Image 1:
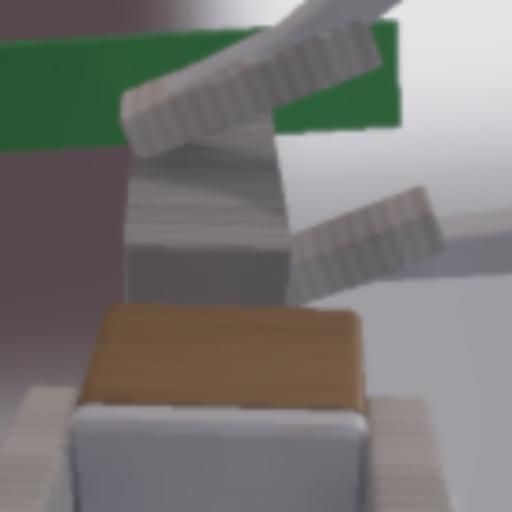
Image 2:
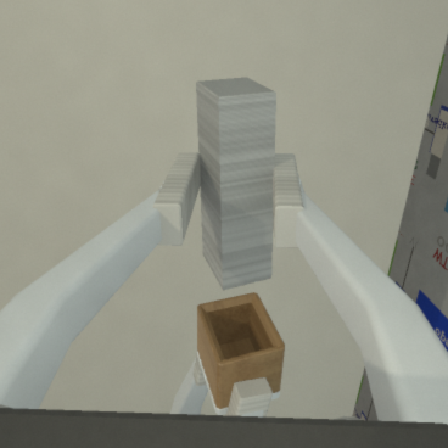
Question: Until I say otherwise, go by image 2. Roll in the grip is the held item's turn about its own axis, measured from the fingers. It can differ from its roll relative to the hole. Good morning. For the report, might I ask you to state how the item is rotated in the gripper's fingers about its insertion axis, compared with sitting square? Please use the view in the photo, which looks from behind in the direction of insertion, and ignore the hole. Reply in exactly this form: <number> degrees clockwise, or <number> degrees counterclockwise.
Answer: 24 degrees counterclockwise
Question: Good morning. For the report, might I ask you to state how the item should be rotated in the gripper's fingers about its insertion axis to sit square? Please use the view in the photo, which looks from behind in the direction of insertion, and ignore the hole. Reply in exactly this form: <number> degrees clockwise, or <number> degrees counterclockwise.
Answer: 24 degrees clockwise
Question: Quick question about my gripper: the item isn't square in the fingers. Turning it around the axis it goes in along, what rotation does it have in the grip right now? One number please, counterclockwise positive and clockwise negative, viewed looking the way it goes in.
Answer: 24°
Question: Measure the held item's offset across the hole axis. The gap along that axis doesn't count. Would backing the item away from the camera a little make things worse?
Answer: Yes
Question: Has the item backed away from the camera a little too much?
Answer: Yes
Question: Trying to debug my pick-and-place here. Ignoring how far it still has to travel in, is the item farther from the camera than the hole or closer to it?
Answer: Farther
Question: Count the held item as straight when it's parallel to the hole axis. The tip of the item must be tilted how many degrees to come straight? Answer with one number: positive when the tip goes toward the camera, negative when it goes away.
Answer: -4°
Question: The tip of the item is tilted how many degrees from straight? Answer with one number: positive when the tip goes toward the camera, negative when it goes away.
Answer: +4°
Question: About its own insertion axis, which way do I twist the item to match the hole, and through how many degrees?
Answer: Clockwise, through 2 degrees.
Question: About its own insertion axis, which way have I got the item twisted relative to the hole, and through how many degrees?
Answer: Counterclockwise, through 2 degrees.
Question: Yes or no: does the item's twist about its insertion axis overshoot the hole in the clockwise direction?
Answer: No
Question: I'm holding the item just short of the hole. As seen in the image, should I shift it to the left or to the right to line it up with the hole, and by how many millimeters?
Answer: To the right, 2.1 mm
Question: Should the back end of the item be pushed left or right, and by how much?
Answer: Right, 2°
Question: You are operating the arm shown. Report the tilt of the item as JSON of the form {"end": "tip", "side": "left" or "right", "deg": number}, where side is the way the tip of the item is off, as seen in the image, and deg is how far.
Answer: {"end": "tip", "side": "right", "deg": 2}
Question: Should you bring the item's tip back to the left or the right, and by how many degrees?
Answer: The left, 2°
